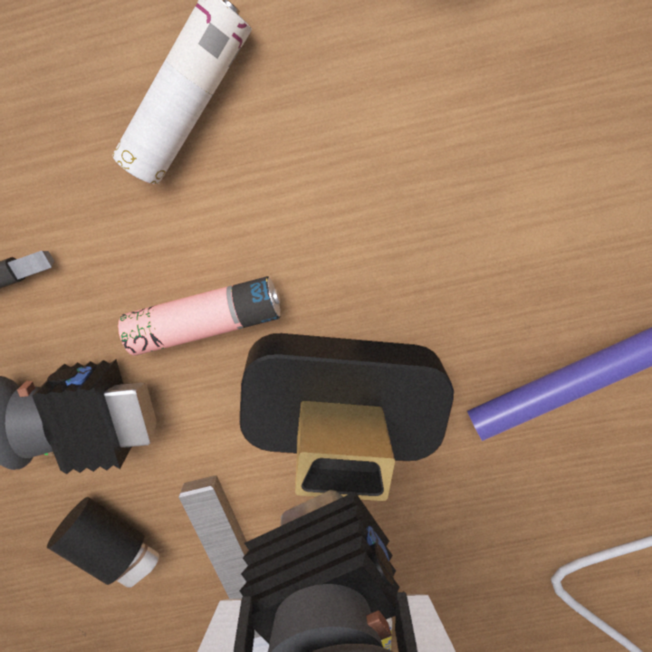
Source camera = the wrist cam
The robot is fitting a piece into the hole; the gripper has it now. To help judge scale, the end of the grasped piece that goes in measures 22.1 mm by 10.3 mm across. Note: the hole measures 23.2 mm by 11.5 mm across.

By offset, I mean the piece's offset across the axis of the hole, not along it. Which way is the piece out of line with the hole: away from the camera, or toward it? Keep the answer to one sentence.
It is out of line away from the camera.
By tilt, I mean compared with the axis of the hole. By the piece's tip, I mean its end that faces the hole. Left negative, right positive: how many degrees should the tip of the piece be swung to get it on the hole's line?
2°
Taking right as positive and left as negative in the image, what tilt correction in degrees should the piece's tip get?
2°
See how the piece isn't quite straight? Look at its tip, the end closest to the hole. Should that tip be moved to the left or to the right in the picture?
Right
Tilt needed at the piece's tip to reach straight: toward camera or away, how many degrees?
Away, 2°
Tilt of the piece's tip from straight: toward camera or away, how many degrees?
Toward, 2°
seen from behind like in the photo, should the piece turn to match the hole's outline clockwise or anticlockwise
clockwise
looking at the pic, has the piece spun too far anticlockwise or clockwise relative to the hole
anticlockwise
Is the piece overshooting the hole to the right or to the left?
left
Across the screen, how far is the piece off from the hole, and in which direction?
9 mm to the left
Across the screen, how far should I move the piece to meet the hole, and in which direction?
9 mm to the right
